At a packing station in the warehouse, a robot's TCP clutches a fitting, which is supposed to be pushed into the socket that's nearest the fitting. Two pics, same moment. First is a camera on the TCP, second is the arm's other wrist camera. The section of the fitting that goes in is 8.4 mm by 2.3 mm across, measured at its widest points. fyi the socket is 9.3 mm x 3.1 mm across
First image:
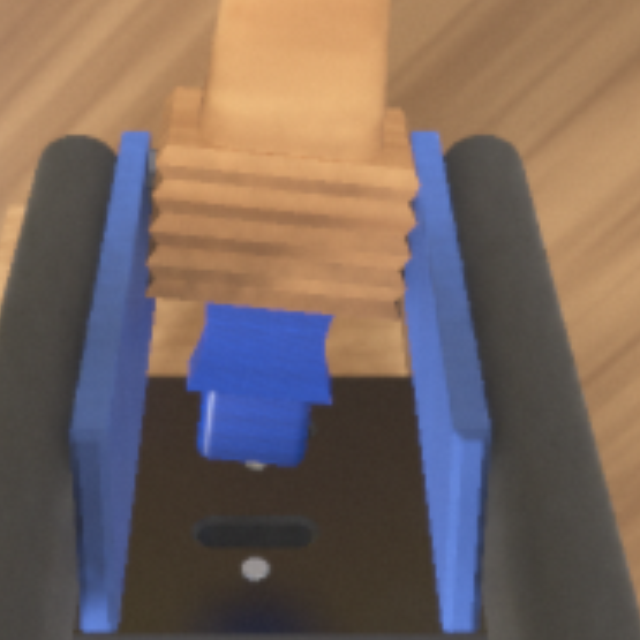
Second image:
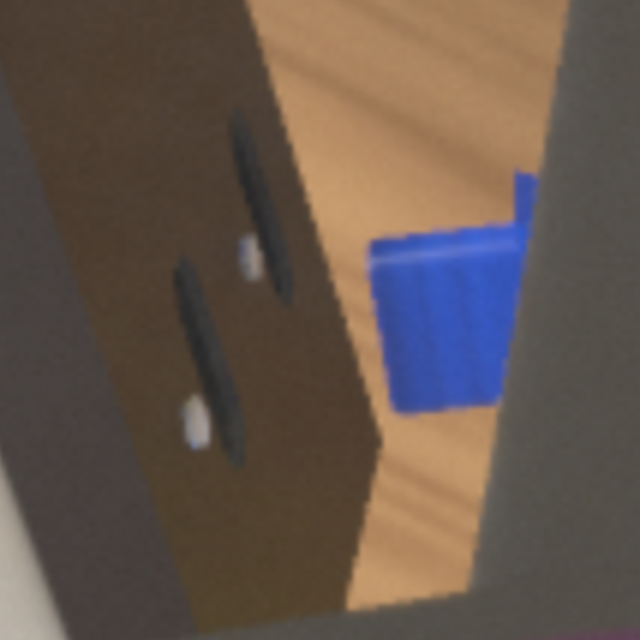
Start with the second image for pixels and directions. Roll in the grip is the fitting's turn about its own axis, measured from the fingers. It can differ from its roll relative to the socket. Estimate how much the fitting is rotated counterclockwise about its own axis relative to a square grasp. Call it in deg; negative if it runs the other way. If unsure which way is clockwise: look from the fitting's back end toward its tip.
0
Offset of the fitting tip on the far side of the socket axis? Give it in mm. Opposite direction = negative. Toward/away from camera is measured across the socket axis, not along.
0
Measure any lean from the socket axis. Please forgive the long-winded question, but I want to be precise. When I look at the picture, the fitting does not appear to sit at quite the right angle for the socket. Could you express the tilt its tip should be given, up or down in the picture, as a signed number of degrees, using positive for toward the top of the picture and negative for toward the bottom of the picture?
-3°
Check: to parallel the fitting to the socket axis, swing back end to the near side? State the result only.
yes
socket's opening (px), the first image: (255, 531)
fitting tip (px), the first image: (250, 454)
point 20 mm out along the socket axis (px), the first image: (254, 316)
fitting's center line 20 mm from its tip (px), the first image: (278, 220)
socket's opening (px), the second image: (211, 364)
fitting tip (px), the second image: (380, 329)
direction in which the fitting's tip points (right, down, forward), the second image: [-0.99, 0.12, -0.04]
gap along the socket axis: 8 mm
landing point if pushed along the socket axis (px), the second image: (208, 359)
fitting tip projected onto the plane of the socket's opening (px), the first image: (251, 533)
